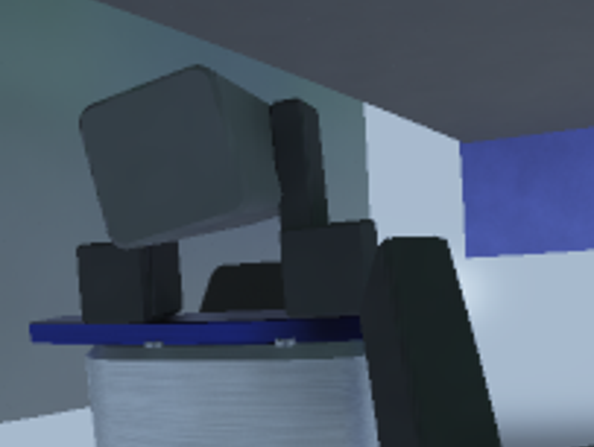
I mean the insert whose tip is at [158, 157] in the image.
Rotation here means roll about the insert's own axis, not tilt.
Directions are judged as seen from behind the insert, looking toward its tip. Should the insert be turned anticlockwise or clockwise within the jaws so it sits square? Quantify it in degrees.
11° anticlockwise
